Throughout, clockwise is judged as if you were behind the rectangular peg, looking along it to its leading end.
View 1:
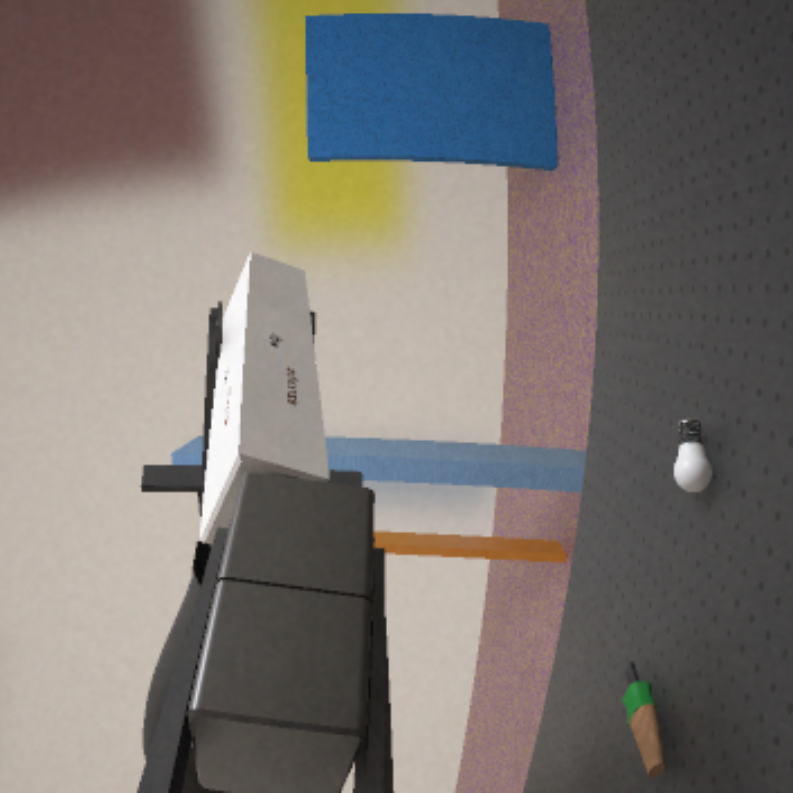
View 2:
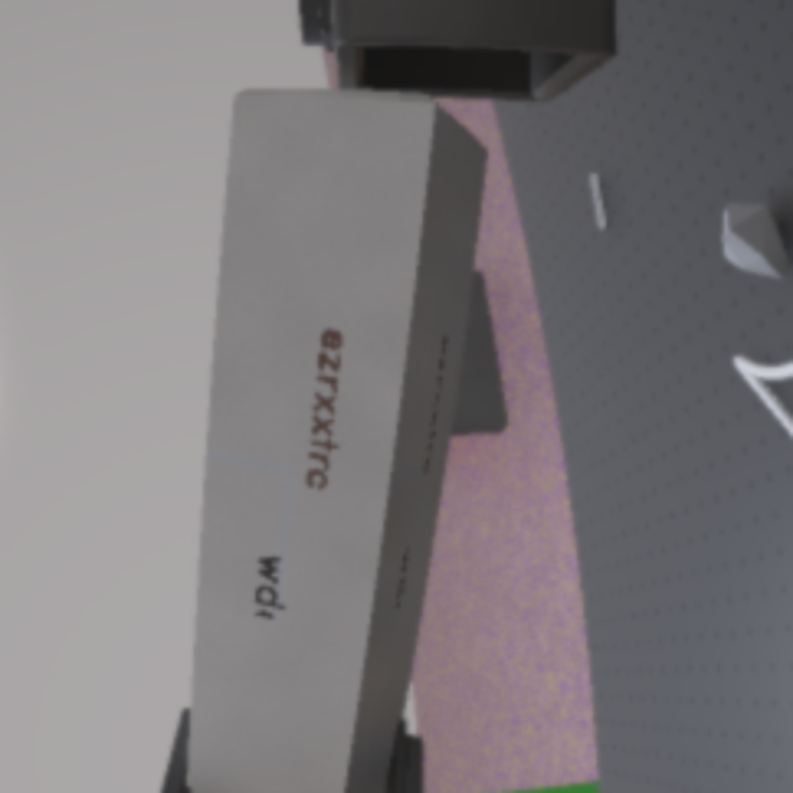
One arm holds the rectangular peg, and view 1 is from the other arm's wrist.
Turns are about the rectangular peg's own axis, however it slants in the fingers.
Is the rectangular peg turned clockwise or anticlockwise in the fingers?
anticlockwise
